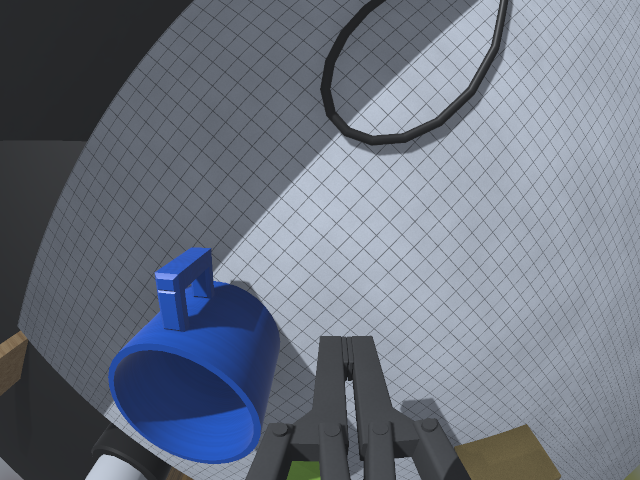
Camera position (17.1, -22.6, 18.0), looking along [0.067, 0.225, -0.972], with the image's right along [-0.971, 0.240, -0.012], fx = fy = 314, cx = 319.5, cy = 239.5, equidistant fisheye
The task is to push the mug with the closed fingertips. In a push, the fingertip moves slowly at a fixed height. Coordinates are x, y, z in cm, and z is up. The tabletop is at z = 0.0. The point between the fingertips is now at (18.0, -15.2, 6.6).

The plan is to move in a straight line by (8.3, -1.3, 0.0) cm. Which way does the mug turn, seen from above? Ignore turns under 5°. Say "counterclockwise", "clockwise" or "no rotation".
counterclockwise

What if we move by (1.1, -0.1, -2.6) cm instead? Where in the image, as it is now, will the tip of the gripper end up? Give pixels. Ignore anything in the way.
(319, 320)

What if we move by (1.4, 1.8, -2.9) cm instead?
(324, 349)
